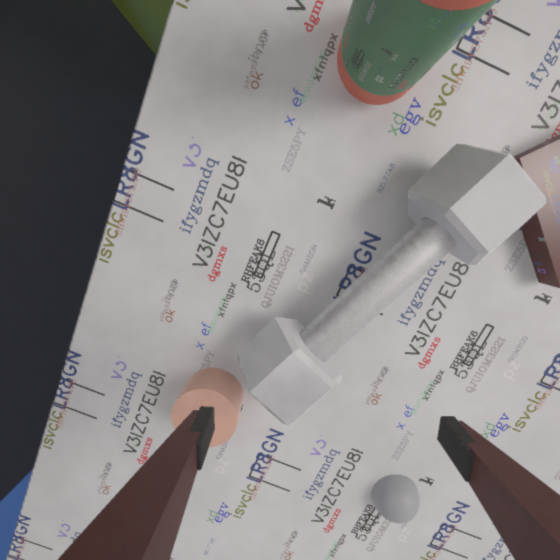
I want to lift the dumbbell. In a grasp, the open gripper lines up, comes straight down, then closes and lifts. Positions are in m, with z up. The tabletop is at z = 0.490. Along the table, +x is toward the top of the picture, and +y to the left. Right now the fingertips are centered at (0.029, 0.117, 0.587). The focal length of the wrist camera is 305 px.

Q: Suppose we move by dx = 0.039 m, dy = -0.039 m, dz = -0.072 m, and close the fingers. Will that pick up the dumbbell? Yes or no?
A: No

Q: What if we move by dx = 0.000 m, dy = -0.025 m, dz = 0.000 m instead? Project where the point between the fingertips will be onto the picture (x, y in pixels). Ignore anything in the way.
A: (388, 423)

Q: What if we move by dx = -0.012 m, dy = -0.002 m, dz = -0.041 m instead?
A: (319, 391)

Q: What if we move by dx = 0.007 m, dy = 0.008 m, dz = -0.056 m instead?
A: (300, 346)

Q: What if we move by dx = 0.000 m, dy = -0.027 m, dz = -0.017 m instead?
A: (381, 399)
